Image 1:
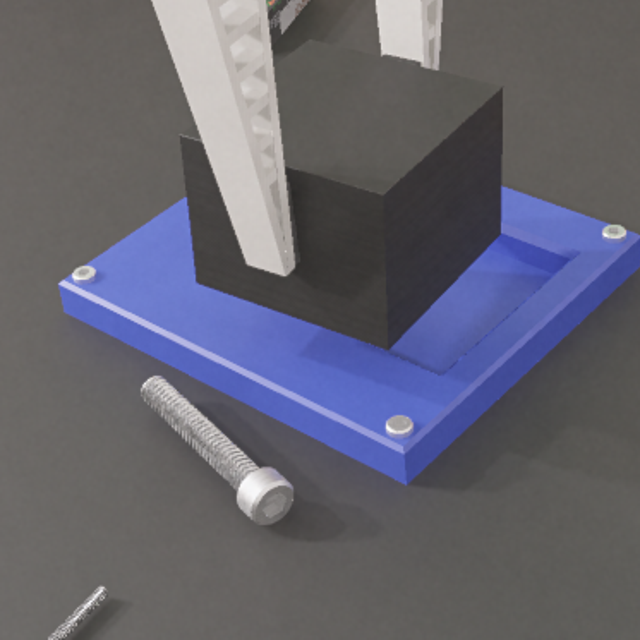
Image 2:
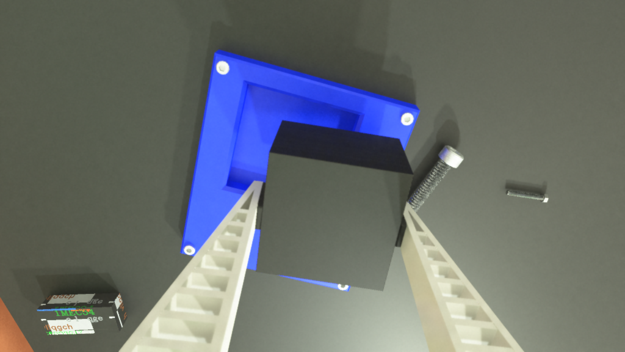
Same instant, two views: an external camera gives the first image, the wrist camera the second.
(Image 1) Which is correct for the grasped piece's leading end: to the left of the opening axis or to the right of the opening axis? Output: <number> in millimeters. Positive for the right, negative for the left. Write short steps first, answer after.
Leading end at (350, 259), opening at (416, 272)
Gap along the axis ≈ 17.8 mm
Pushed straight in, it lands at (355, 312)
Its miss has a component of 64.4 px to the left
Scale that way ≈ 3.7 px/mm
Offset = 64.4 / 3.7 = 17.4 mm
Answer: -17.4
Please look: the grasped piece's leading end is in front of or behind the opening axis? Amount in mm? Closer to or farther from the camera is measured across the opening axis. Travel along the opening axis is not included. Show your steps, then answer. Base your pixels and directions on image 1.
Image 1: leading end at (350, 259), opening at (416, 272)
Image 2: leading end at (331, 182), opening at (290, 153)
Let g be the gap along the axis, d the offset away from image 1's camera, and s the offset to the right in image 1
s ≈ -17.4 mm
In image 1 it looks 4.5 mm out along the axis: 0.81 g + 0.59 d + 0.01 s = 4.5
In image 2 it looks 23.4 mm across the axis (right is positive): -0.81 d - 0.58 s = 23.4
Solving: g = 17.7 mm, d = -16.4 mm
Answer: In front, 16.4 mm
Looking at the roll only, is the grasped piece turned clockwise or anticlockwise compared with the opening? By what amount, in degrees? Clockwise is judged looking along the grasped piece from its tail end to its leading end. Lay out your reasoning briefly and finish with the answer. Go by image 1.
Across its leading end, its midline runs from (259, 230) to (447, 290)
Matched to the opening, that would run from (268, 223) to (439, 297)
So it's rolled about 7° anticlockwise
Answer: Anticlockwise, 7°
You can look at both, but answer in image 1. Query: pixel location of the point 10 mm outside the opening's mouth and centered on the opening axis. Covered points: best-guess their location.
(414, 242)
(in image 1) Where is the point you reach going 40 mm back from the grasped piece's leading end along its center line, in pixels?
(344, 125)
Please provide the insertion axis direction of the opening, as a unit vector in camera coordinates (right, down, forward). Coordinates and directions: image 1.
[0.11, 0.82, 0.56]
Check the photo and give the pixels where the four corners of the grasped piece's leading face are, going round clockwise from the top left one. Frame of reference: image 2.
(282, 119), (399, 138), (375, 238), (269, 222)
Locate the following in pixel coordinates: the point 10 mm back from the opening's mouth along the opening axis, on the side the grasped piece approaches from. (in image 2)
(288, 160)
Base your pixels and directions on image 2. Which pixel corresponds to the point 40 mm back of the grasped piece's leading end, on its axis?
(329, 221)
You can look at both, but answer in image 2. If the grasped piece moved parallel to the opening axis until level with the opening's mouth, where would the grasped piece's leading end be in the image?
(330, 168)
